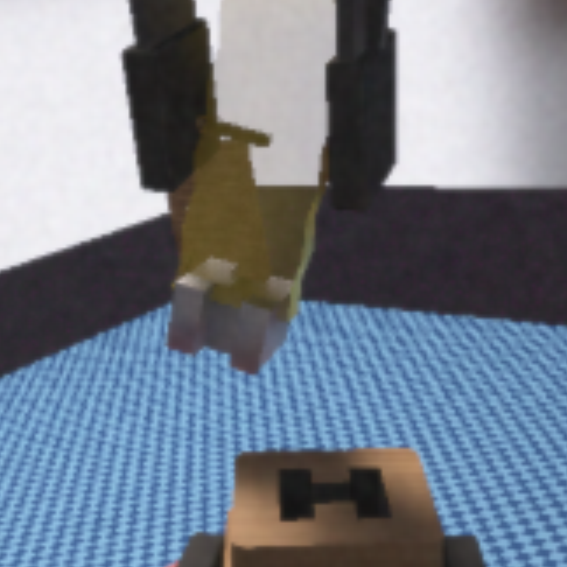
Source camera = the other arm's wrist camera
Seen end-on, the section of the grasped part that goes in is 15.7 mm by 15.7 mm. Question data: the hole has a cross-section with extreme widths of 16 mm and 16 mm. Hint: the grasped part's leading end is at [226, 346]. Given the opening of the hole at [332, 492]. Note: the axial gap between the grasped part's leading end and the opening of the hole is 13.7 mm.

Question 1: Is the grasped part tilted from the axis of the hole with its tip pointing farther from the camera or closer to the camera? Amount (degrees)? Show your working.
If it were straight, the grasped part would be seen about 70° from end-on
It's seen about 66° from end-on
Its tail end leans 70 - 66 = 4° closer to the camera, so its tip points farther from the camera
Answer: farther, 4 degrees
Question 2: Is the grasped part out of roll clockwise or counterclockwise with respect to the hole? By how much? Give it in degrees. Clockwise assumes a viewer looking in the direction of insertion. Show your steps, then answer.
Across its tip, its midline runs from [185, 333] to [269, 359]
Matched to the hole, that would run from [182, 338] to [271, 354]
So it's rolled about 18° clockwise
Answer: clockwise, 18 degrees
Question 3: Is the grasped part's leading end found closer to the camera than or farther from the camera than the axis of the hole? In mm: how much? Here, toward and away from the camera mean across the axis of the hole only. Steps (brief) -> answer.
Tip at [226, 346], hole at [332, 492]
Gap along the axis ≈ 13.7 mm
Pushed straight in, it lands at [228, 421]
Its miss has a component of 71.8 px farther from the camera
Scale that way ≈ 2.76 px/mm
Offset = 71.8 / 2.76 = 26.0 mm
Answer: farther, 26.0 mm
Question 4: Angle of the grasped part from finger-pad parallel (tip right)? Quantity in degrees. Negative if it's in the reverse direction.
-11
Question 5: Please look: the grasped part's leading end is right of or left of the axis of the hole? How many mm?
left, 16.4 mm
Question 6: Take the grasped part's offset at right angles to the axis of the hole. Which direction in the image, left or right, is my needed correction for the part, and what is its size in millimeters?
Right, 16.4 mm
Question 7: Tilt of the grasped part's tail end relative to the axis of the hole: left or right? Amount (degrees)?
right, 12 degrees
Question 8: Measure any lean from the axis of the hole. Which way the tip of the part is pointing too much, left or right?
It points too much to the left.
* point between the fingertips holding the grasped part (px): [272, 176]
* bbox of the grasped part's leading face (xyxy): [168, 322, 281, 372]
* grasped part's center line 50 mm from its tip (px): [287, 41]
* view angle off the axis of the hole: 62 degrees
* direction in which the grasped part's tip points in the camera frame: [-0.23, 0.89, 0.38]
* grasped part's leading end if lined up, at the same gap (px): [334, 407]
